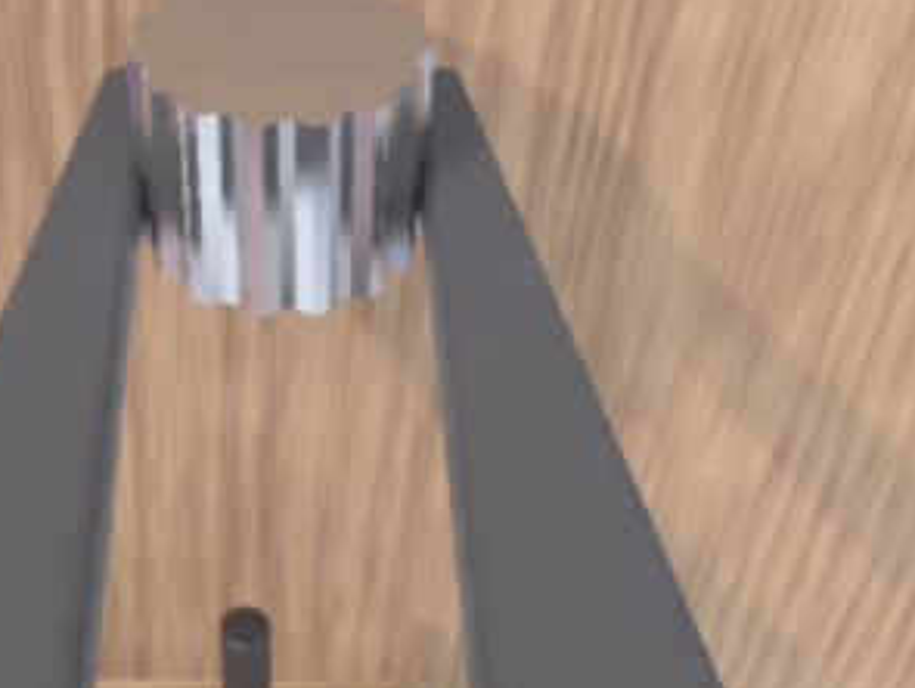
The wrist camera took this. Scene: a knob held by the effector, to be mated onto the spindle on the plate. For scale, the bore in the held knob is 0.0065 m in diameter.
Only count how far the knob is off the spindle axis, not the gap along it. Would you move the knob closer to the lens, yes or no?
Yes
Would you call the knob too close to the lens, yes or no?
No
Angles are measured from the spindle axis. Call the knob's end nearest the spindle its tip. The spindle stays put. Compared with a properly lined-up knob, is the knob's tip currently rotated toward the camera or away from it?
The tip is rotated 4° toward the camera.
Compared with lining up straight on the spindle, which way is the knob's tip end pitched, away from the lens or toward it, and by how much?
Toward the lens, 4°
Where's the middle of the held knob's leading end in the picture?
(281, 221)
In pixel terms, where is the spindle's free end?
(245, 625)
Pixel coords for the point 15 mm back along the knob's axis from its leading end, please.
(279, 90)
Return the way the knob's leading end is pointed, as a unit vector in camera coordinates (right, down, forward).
[0.01, 0.81, 0.59]
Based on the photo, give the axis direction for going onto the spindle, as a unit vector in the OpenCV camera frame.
[0.00, 0.76, 0.65]
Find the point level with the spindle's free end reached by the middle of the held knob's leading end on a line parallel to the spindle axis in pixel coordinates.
(281, 618)
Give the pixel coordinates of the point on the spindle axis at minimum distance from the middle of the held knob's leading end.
(234, 228)
